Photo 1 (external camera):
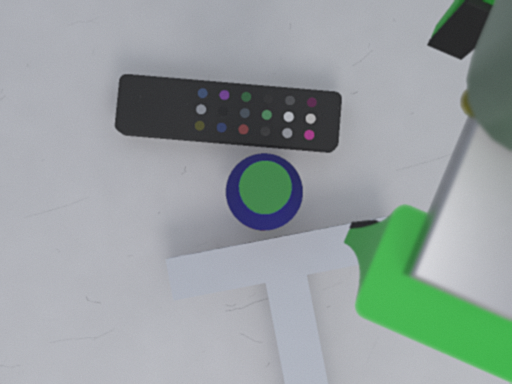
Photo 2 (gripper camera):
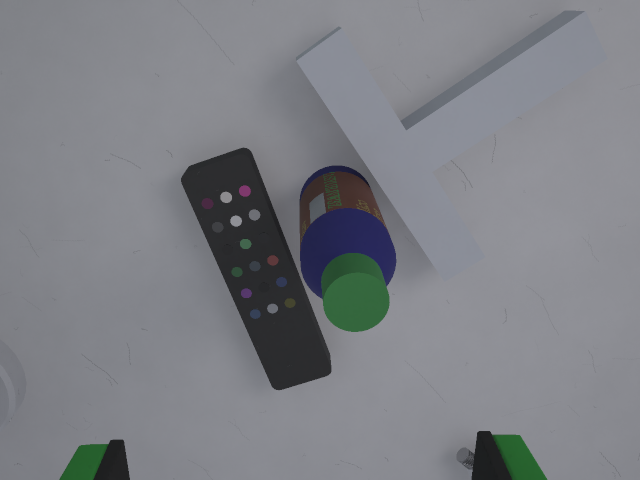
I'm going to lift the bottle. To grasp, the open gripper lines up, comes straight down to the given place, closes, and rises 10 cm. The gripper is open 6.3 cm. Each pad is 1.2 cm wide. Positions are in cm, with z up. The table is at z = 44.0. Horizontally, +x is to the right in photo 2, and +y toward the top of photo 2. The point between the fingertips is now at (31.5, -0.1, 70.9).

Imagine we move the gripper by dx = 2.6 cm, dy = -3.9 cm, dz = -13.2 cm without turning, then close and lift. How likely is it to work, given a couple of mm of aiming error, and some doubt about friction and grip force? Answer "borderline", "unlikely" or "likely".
borderline
